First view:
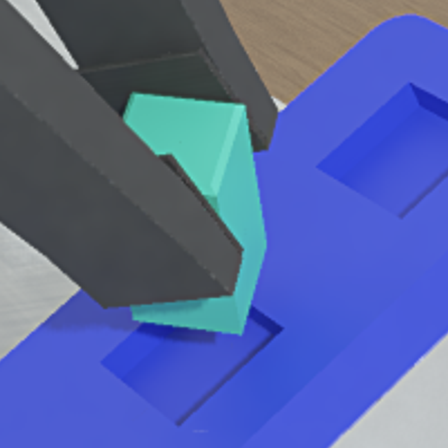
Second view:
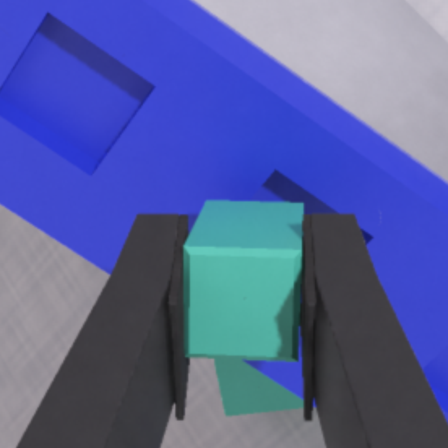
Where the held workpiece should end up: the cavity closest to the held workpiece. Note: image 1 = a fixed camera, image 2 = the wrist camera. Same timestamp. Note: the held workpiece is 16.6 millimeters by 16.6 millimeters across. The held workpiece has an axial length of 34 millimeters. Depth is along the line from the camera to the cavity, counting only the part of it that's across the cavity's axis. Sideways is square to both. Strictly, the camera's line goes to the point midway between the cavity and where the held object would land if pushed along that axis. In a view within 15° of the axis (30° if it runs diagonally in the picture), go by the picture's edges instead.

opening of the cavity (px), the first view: x=190, y=345
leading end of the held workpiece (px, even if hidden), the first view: x=201, y=286
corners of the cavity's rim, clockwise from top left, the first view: x=99, y=362, x=201, y=269, x=284, y=328, x=178, y=427
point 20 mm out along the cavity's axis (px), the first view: x=138, y=260
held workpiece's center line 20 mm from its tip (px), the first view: x=185, y=203
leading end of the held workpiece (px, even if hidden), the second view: x=254, y=247
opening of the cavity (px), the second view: x=288, y=244
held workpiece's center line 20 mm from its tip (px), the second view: x=247, y=278
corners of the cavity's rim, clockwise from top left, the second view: x=275, y=169, x=374, y=237, x=300, y=315, x=205, y=252
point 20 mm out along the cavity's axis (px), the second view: x=279, y=306
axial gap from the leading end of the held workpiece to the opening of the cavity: 7.2 mm
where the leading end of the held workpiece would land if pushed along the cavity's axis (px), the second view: x=258, y=226
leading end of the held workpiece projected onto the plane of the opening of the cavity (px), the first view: x=219, y=316

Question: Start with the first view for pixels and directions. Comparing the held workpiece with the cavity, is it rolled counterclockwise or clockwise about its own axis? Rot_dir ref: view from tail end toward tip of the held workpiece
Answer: counterclockwise

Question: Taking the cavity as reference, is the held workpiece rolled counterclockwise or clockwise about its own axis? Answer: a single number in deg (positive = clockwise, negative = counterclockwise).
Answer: -36

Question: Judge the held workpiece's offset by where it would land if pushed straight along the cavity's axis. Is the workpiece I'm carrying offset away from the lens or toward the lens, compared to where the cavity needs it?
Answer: It's offset away from the lens.

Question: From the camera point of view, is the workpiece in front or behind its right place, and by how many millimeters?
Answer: Behind, 2.1 mm

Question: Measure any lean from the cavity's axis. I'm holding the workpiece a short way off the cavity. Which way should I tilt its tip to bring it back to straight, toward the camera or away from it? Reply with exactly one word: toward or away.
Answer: toward

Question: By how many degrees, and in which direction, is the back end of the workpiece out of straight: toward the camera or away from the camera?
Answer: 12°, toward the camera

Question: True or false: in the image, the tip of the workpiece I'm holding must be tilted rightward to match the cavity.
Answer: True
